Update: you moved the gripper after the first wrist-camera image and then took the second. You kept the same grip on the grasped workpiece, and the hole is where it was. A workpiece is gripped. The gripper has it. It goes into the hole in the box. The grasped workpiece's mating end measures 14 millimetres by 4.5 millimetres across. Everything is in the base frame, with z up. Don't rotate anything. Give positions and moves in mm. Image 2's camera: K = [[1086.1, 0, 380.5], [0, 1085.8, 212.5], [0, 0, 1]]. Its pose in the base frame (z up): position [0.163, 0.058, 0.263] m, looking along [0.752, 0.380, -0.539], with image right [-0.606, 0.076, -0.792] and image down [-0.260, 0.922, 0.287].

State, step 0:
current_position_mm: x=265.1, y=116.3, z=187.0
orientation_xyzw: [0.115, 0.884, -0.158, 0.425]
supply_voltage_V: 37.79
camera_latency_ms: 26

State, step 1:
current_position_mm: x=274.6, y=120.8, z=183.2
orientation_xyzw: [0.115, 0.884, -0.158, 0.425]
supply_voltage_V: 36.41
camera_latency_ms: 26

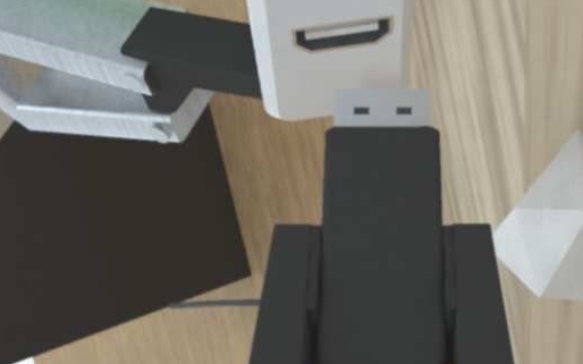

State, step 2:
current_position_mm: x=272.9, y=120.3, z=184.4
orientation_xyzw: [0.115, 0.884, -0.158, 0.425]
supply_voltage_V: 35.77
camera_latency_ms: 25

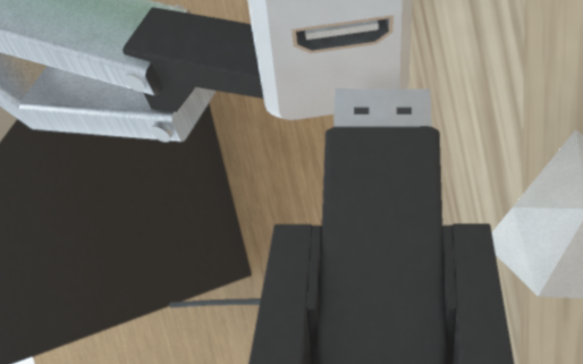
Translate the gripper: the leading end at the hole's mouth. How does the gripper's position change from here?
x=10.3, y=-7.7, z=-0.9
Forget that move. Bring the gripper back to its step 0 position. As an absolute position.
x=265.1, y=116.3, z=187.0
